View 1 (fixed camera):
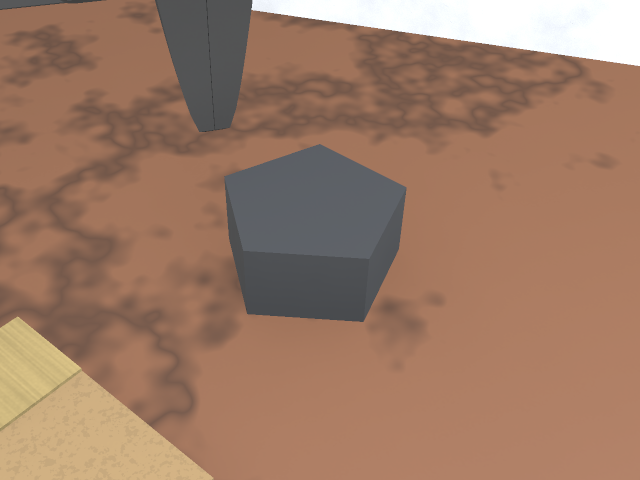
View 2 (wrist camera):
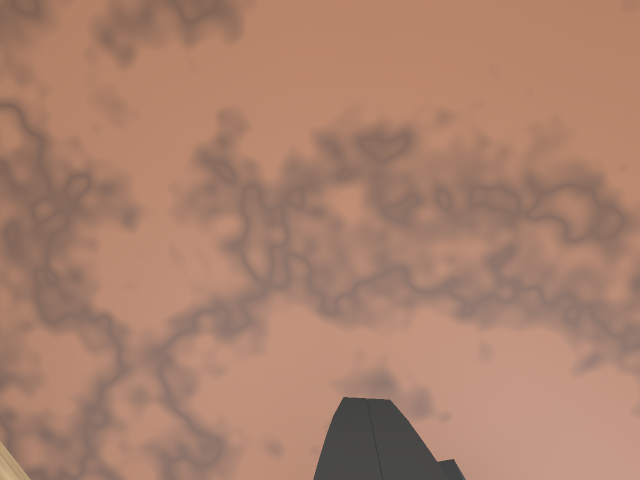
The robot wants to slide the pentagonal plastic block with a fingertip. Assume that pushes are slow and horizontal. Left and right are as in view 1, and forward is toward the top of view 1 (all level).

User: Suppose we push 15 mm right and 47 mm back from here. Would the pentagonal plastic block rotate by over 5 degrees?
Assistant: Yes.
